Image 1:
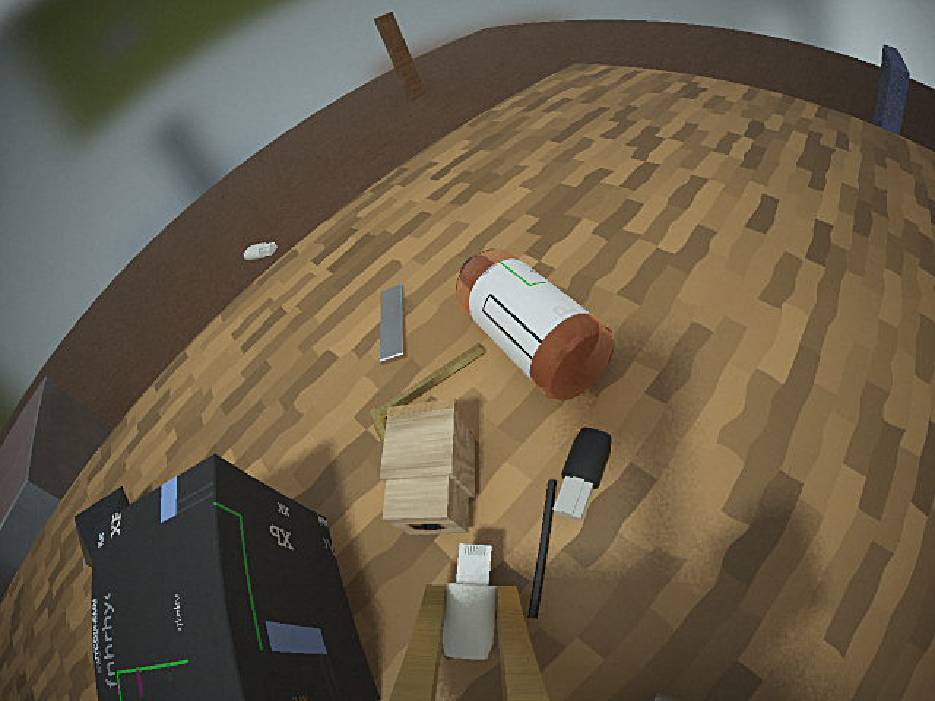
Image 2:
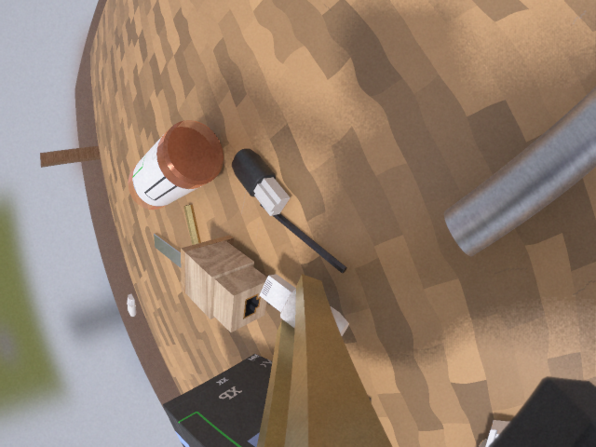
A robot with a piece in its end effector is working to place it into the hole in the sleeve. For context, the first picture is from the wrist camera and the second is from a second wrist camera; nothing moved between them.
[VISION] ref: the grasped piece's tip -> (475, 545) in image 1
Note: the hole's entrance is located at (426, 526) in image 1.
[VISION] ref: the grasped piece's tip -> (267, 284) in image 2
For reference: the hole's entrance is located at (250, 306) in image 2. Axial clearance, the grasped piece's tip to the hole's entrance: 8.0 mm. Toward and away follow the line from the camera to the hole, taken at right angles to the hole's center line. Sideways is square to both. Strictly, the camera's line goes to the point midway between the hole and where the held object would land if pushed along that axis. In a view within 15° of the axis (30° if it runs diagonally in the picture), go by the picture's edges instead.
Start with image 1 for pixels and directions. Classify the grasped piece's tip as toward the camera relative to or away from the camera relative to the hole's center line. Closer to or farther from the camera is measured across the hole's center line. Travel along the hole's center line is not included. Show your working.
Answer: Image 1: tip at (475, 545), hole at (426, 526)
Image 2: tip at (267, 284), hole at (250, 306)
Let g be the gap along the axis, d the offset away from image 1's camera, and s the offset to the right in image 1
s ≈ 18.7 mm
In image 1 it looks 6.3 mm out along the axis: 0.97 g + 0.24 d - 0.01 s = 6.3
In image 2 it looks -13.5 mm across the axis (down is positive): -0.51 d - 0.86 s = -13.5
Solving: g = 7.9 mm, d = -5.1 mm
Answer: Toward

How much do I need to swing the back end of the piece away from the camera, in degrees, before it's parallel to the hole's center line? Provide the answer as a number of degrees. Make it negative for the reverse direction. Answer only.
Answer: -6

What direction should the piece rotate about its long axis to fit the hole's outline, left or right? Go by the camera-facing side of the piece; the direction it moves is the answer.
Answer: Left

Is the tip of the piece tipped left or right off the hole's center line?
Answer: Right

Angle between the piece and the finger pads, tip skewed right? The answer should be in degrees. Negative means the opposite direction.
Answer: 4

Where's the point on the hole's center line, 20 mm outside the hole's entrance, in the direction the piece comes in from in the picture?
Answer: (424, 576)

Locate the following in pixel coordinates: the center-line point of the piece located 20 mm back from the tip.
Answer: (471, 597)

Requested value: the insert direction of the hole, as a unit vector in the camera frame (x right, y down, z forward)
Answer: [0.01, -0.78, 0.62]

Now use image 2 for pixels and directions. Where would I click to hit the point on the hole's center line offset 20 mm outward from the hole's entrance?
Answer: (277, 328)

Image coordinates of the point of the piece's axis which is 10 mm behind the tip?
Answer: (282, 296)

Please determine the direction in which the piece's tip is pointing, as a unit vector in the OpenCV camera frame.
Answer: [-0.76, -0.46, 0.46]

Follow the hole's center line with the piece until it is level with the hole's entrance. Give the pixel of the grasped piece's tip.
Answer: (256, 276)

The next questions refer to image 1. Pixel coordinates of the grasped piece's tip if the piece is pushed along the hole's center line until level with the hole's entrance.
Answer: (475, 525)
